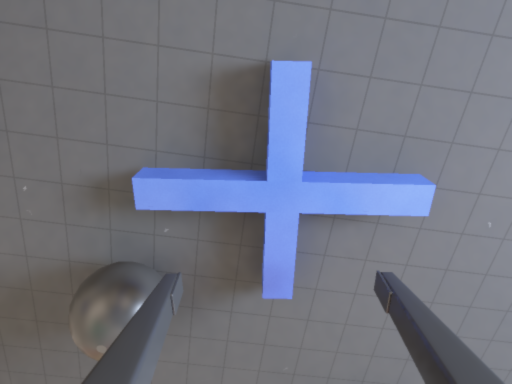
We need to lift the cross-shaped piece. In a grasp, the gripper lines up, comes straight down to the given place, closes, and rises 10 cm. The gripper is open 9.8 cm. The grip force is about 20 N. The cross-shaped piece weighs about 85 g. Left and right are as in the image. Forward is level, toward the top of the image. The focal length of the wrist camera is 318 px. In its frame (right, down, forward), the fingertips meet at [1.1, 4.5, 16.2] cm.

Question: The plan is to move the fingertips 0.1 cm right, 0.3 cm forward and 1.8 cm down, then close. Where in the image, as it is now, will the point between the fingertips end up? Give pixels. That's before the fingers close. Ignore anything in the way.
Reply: [278, 256]

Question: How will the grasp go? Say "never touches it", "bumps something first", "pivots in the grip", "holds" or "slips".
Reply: never touches it
